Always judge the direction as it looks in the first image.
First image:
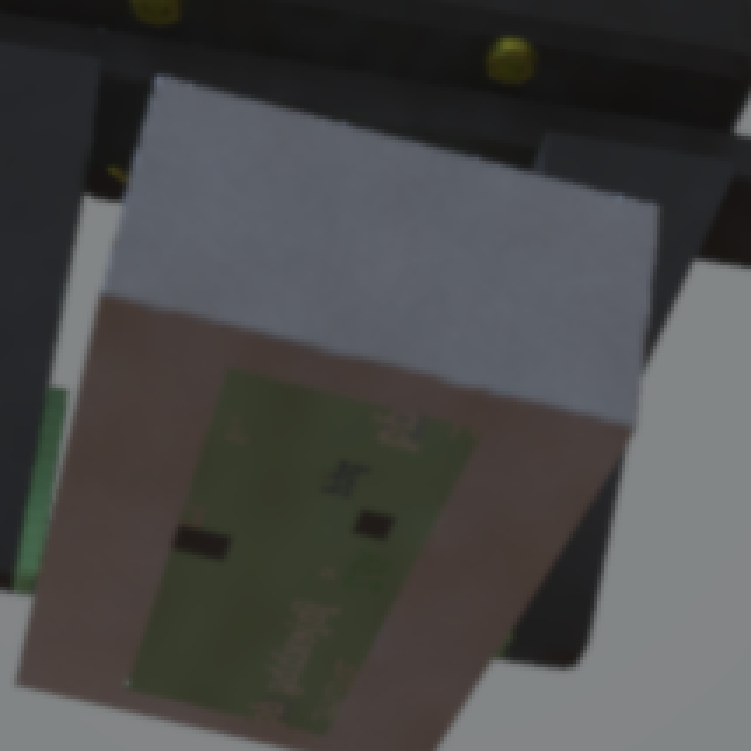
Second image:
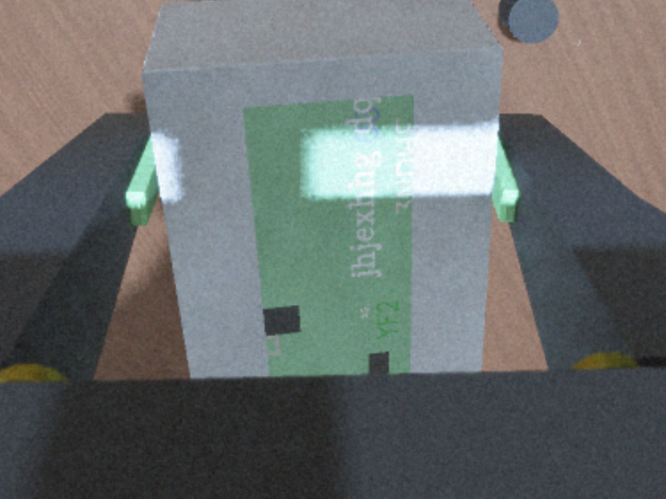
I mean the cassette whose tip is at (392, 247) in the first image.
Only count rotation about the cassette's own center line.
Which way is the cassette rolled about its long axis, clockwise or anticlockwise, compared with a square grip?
clockwise
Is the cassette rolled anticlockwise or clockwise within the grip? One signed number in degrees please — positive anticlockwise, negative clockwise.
-5
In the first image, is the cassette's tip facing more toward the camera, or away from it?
toward
